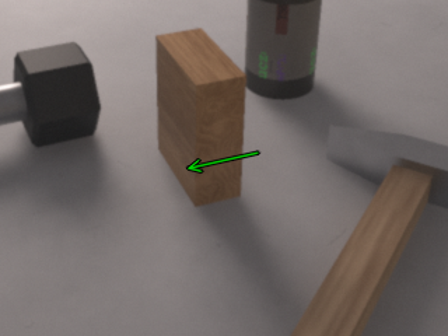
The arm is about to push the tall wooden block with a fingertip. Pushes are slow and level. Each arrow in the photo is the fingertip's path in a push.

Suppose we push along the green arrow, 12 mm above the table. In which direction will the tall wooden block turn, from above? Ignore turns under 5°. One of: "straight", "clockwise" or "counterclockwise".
clockwise
